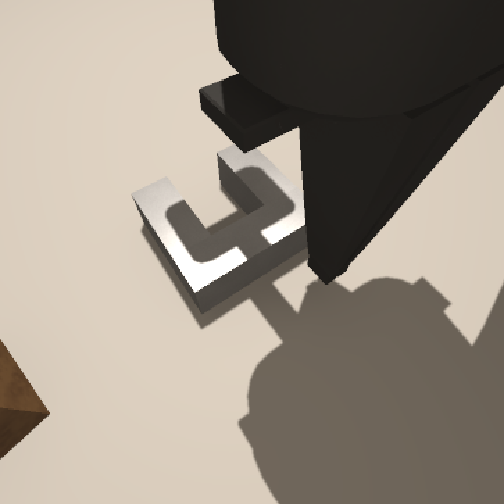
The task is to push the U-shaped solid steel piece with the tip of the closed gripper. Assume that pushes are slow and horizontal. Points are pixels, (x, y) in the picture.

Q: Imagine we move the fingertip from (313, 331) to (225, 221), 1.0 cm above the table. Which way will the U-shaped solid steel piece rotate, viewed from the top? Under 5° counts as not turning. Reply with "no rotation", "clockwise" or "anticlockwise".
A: no rotation

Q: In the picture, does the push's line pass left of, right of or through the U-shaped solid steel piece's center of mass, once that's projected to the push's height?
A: Through it

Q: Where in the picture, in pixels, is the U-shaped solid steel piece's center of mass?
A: (230, 223)
